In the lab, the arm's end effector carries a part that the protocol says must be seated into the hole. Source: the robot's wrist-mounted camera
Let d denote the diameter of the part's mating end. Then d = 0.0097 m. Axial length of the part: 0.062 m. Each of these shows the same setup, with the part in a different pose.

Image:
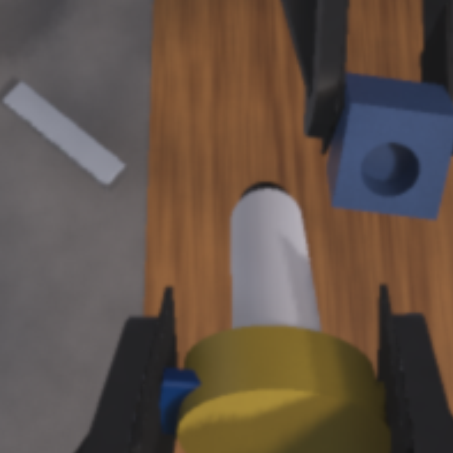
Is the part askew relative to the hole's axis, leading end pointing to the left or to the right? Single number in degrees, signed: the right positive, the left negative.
-3
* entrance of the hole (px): [390, 170]
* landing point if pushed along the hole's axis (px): [264, 201]
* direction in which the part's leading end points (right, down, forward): [-0.07, -0.26, 0.96]

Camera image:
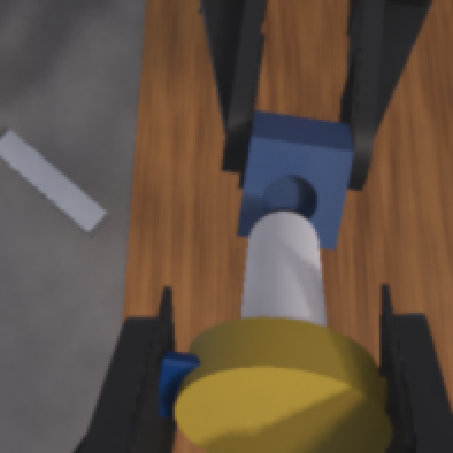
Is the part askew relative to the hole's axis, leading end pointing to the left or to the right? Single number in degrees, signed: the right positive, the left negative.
-1
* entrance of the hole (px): [290, 201]
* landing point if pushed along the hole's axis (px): [283, 207]
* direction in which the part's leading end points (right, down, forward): [-0.01, -0.13, 0.99]

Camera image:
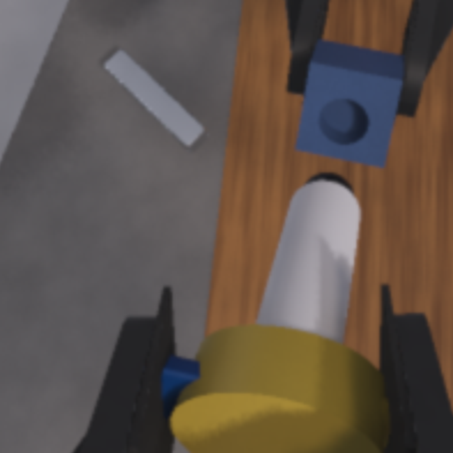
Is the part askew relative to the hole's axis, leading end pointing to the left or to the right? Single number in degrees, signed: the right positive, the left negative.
0
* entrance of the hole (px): [343, 121]
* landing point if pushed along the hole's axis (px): [343, 121]
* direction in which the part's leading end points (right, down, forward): [0.14, -0.30, 0.94]

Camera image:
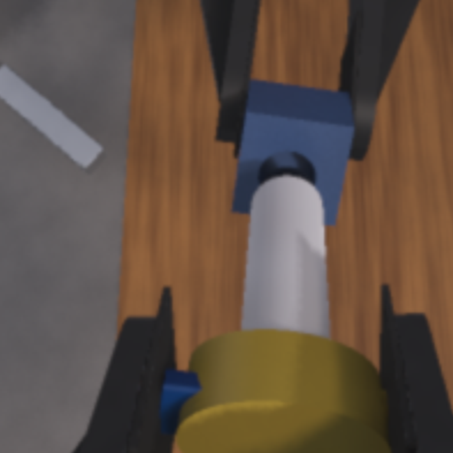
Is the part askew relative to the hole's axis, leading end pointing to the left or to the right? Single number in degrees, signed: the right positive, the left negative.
0
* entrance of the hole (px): [287, 177]
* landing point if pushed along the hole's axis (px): [287, 177]
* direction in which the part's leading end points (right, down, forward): [0.00, -0.33, 0.94]

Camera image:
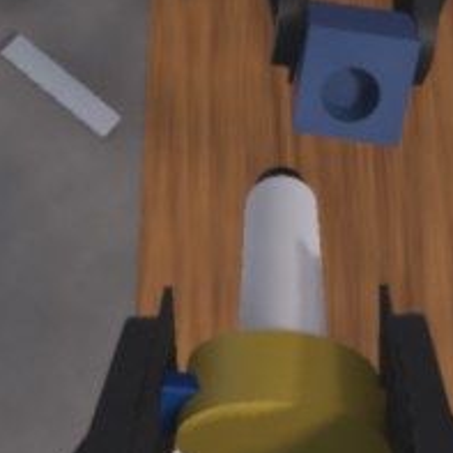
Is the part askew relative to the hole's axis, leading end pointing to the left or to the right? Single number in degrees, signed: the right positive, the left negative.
-1
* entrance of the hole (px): [350, 95]
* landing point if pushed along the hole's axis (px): [280, 176]
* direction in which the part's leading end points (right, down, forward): [-0.02, -0.33, 0.94]

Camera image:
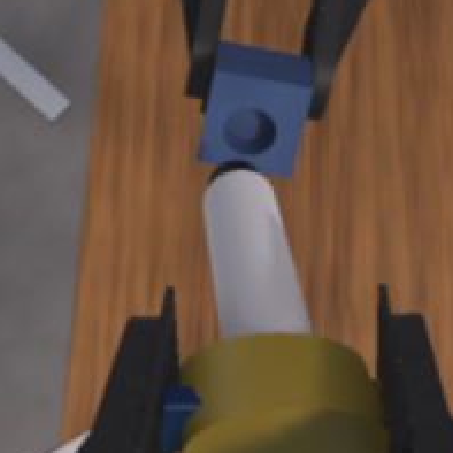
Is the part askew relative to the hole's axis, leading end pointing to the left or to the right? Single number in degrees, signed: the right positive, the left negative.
-9
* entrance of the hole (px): [249, 132]
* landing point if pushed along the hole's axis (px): [238, 127]
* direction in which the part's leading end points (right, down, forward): [-0.17, -0.36, 0.92]

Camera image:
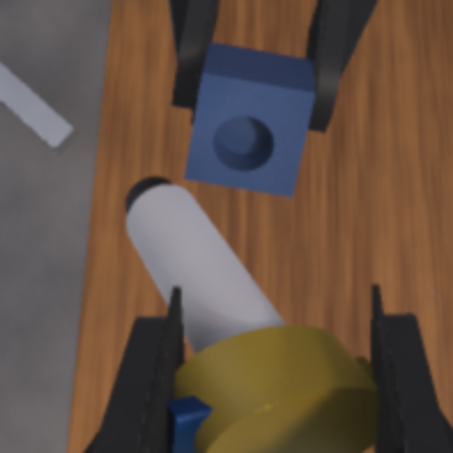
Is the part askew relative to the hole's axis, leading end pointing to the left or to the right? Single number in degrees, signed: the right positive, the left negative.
-25
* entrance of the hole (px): [243, 144]
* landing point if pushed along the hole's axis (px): [153, 190]
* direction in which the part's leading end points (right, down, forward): [-0.44, -0.30, 0.85]

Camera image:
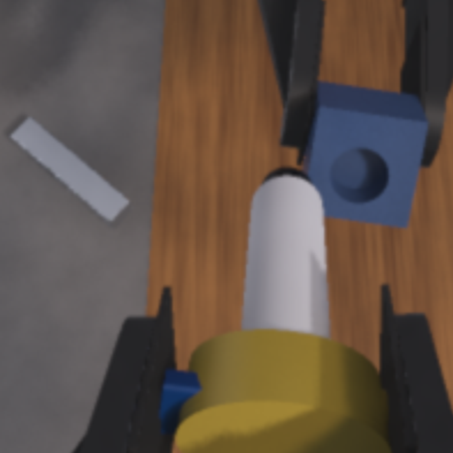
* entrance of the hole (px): [359, 175]
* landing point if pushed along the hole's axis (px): [287, 185]
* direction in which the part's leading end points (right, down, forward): [0.00, -0.33, 0.94]
